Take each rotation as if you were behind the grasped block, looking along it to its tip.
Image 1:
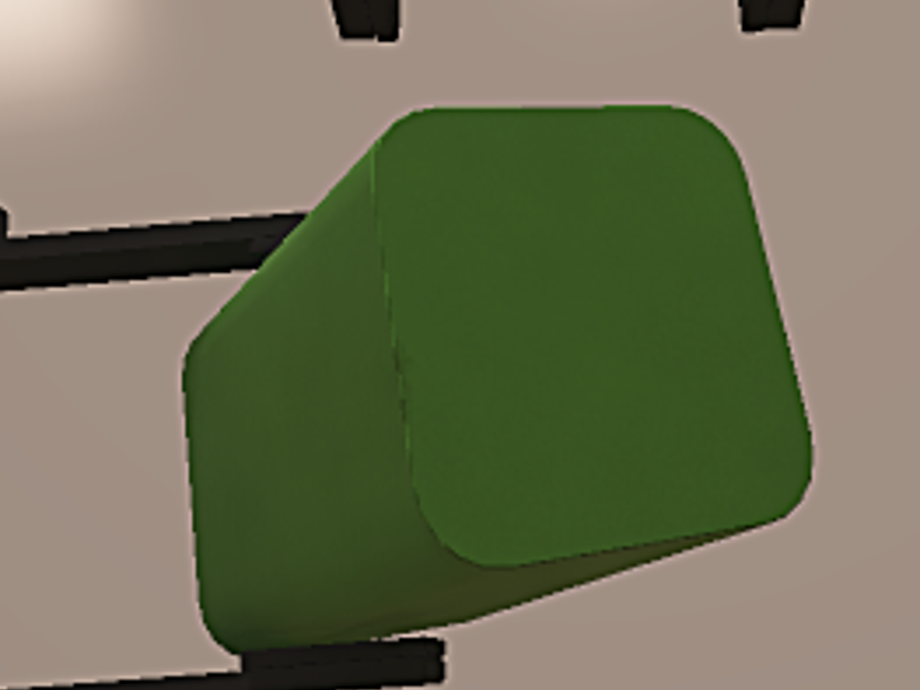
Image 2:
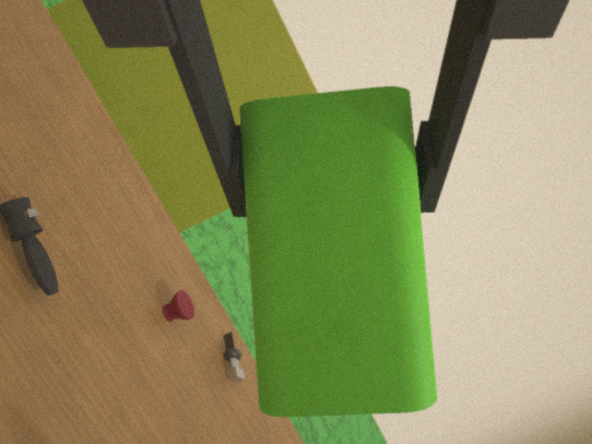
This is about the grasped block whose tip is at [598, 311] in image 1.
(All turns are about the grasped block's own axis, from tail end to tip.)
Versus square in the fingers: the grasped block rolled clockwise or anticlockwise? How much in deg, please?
6.2° clockwise
